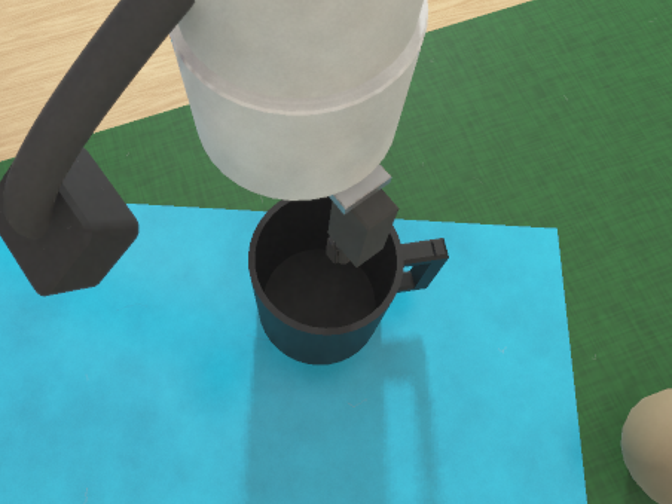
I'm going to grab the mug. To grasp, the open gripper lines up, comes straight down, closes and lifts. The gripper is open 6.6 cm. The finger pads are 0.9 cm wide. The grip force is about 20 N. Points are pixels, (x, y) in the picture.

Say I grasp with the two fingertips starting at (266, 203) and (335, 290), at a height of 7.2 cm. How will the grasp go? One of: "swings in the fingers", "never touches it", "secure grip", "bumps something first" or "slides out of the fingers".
secure grip
